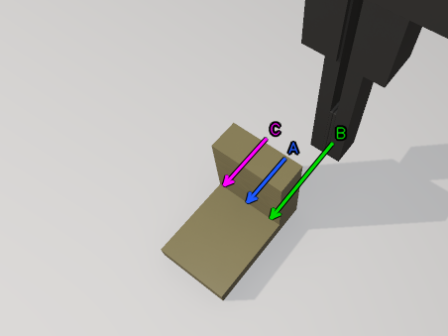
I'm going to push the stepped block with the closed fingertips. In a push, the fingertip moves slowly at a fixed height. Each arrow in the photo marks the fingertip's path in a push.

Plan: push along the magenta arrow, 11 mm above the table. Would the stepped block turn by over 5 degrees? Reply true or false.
true
